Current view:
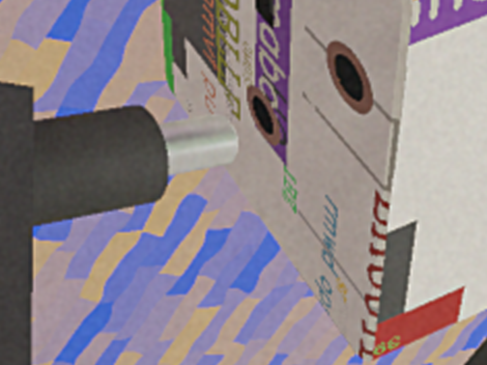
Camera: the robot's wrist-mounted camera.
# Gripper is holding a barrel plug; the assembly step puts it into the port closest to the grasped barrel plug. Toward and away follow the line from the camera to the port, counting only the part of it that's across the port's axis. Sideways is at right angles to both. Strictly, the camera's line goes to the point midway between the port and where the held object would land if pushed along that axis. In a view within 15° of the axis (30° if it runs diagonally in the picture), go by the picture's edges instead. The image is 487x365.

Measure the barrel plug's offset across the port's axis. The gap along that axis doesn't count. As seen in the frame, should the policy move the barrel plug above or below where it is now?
Above
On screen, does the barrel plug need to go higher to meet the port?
Yes
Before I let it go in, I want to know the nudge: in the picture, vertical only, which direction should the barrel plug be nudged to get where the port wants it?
Up
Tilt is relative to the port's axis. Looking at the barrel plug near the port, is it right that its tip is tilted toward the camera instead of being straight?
No
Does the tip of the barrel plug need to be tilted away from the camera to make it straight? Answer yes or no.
no
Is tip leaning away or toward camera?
away
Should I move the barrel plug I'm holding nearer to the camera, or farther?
I should move it farther.
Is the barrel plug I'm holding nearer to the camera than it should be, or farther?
It's nearer than it should be.
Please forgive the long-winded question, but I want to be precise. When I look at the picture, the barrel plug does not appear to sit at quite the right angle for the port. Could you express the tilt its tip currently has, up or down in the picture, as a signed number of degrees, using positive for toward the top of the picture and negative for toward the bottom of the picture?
-9.1°
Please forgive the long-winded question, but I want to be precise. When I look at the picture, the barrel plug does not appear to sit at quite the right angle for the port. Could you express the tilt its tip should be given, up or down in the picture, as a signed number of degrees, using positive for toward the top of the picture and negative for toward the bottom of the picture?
+9.1°
